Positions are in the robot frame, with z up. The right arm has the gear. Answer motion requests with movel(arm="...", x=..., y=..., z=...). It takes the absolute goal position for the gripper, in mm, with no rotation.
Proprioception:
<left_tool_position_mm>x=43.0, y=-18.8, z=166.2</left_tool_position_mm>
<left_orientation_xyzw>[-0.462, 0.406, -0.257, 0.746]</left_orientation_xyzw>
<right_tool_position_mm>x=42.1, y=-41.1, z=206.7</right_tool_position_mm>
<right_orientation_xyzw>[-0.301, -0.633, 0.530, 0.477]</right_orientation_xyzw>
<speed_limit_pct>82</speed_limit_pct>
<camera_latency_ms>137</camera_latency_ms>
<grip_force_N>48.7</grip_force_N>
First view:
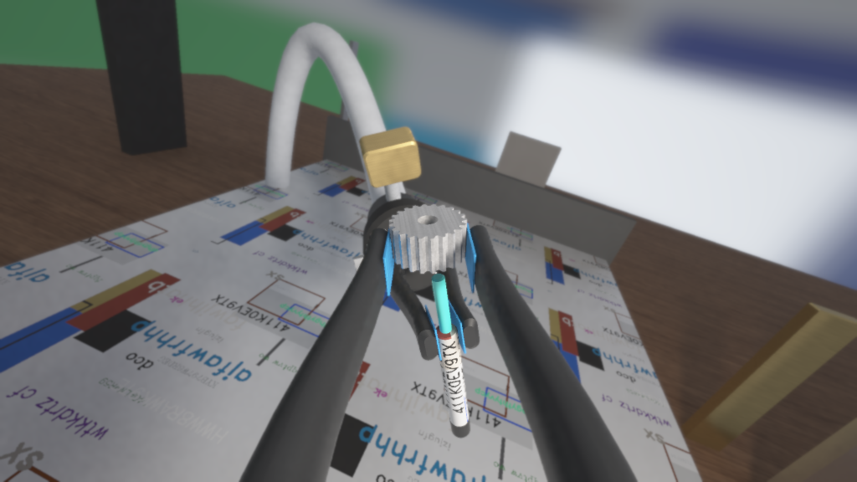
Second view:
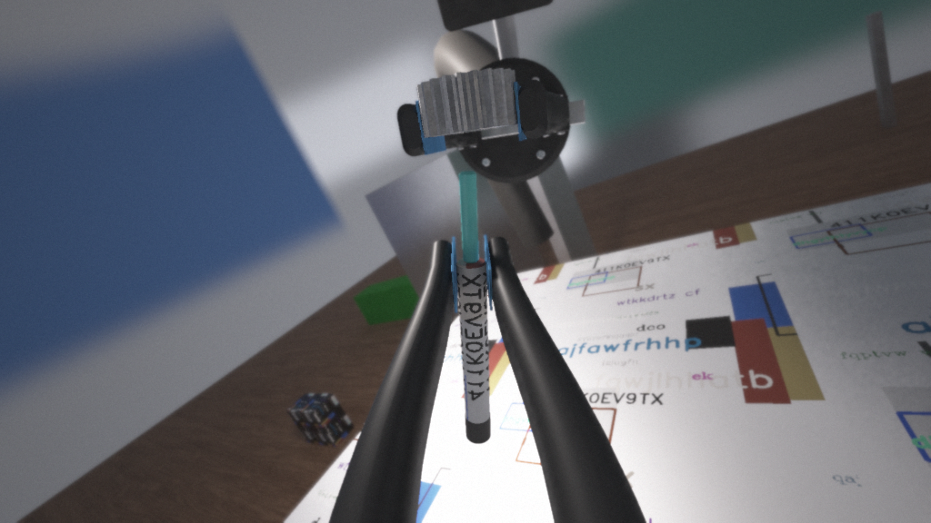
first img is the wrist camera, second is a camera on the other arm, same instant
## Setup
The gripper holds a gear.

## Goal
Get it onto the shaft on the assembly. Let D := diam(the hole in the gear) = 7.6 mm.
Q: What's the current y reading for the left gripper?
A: -18.8 mm
